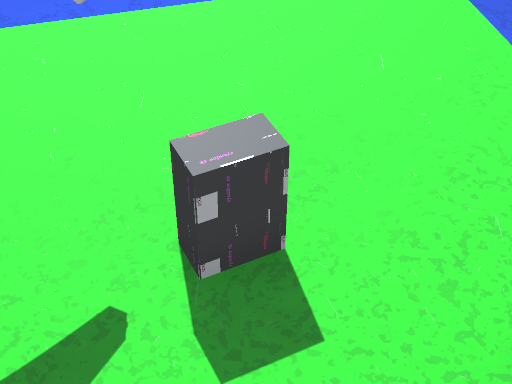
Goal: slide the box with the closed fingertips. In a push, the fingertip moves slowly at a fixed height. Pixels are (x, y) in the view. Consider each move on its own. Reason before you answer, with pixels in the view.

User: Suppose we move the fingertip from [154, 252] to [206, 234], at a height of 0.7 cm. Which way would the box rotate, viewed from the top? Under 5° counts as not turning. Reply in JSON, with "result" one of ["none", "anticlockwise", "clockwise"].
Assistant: Center of mass: [230, 197]
Looking along the push, its line passes 1.3 cm left of the center of mass.
Pushing on the left turns it clockwise.
Answer: {"result": "clockwise"}

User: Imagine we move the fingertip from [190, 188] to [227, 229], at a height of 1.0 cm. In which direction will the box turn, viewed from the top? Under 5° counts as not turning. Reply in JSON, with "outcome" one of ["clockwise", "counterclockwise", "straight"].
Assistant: Center of mass: [230, 197]
Looking along the push, its line passes 0.1 cm left of the center of mass.
That leaves almost no lever to turn it.
Answer: {"outcome": "straight"}

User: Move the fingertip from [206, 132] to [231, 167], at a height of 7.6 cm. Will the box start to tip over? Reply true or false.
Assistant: Center of mass: [230, 197]
The push is 7.6 cm up, and the edge of the base is 1.9 cm past the center of mass.
Tipping takes table friction over about 0.2, and most tables have more.
Answer: true

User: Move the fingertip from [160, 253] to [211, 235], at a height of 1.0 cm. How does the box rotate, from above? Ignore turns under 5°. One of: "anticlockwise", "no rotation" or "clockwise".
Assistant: Center of mass: [230, 197]
Looking along the push, its line passes 0.7 cm left of the center of mass.
Pushing on the left turns it clockwise.
Answer: clockwise

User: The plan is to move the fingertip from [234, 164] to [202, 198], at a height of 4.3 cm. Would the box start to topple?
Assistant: Center of mass: [230, 197]
The push is 4.3 cm up, and the edge of the base is 2.2 cm past the center of mass.
Tipping takes table friction over about 0.5, and most tables have less.
Answer: No.
